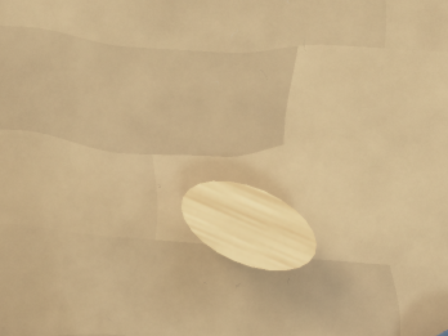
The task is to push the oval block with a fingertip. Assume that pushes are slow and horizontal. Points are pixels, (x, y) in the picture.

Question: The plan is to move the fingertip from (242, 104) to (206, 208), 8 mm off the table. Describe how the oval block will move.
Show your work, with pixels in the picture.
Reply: In the picture, it goes mostly down.
The center of mass is at (247, 225).
The push's line passes left of the center of mass.
Pushing down, left of the center of mass, turns it counterclockwise.
Answer: It slides, and turns counterclockwise by about 40° (seen from above).
